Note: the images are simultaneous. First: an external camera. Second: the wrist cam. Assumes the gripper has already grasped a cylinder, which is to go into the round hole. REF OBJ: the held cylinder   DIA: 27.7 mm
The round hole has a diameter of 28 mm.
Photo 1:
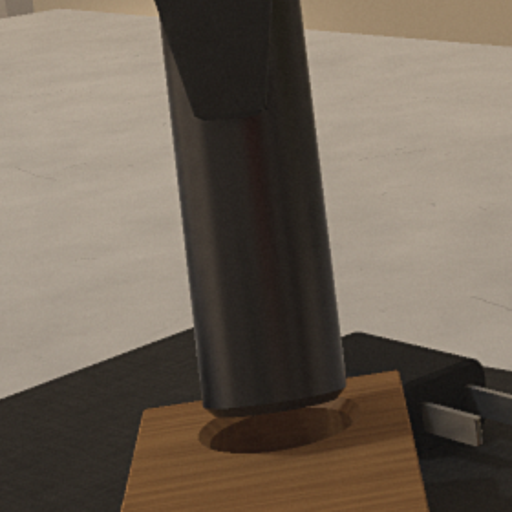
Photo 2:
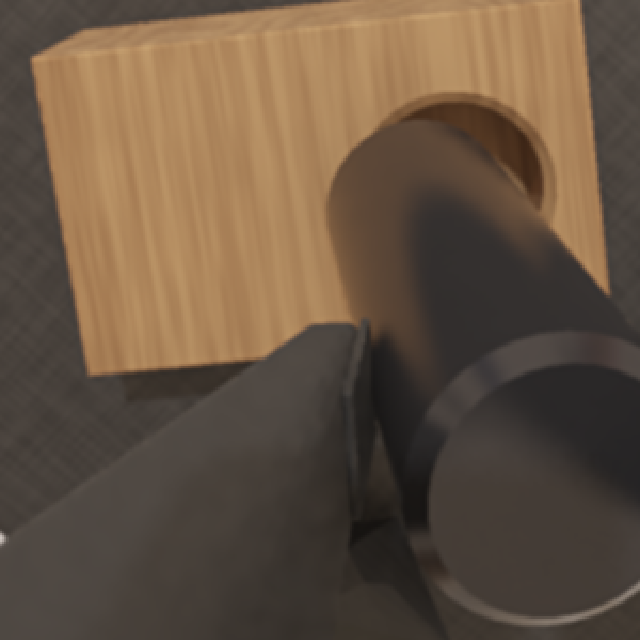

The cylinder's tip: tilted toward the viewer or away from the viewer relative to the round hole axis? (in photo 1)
toward
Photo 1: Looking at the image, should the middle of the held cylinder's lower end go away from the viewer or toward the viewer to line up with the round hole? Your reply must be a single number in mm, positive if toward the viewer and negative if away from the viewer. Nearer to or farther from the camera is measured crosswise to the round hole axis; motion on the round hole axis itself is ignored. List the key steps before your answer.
Photo 1: tip at [276, 406], round hole at [280, 422]
Photo 2: tip at [415, 205], round hole at [455, 190]
Let g be the gap along the axis, d the offset away from photo 1's camera, and s the offset to the right in photo 1
s ≈ -0.3 mm
In photo 1 it looks 3.2 mm out along the axis: 0.95 g + 0.32 d = 3.2
In photo 2 it looks -5.9 mm across the axis (right is positive): 0.97 d + 0.26 s = -5.9
Solving: g = 5.4 mm, d = -6.0 mm
So: -6.0
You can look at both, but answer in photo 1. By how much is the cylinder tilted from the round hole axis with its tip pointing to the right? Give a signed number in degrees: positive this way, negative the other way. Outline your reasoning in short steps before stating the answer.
Tip at [276, 406]
50 mm back along its center line: [246, 148]
If it were straight, that would be at [242, 152]
The difference has a component of 4.6 px to the right
At about 5.27 px/mm, that's 4.6 / 5.27 = 0.9 mm
Its rear end leans asin(0.9 / 50) = 1° that way, so its tip points to the left
So: -1
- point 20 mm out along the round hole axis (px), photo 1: [266, 324]
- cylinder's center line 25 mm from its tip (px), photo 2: [444, 261]
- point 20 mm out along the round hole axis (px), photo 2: [451, 234]
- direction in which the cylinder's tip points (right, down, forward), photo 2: [-0.19, -0.16, 0.97]
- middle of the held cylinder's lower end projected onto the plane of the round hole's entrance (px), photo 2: [417, 194]
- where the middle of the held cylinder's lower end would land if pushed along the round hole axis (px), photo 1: [279, 433]
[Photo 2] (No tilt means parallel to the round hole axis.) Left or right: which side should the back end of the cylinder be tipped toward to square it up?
Left
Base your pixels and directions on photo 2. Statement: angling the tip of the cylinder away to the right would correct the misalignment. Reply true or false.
true
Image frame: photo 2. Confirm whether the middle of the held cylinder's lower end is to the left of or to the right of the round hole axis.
left
